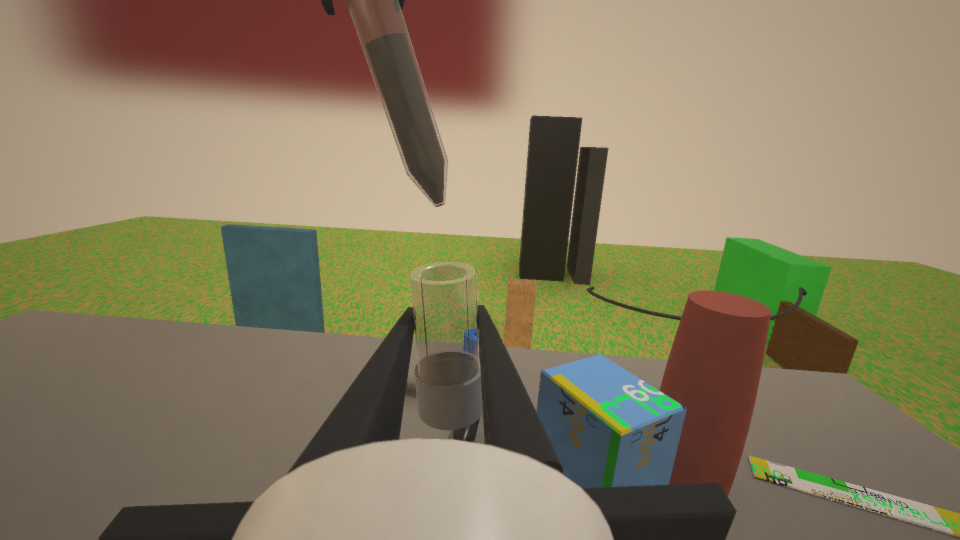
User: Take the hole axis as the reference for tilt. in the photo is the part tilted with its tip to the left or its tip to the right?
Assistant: right

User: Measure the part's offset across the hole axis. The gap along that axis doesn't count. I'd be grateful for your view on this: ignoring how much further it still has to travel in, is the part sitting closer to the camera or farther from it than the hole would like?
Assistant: closer

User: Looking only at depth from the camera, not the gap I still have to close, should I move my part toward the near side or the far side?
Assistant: Toward the far side.
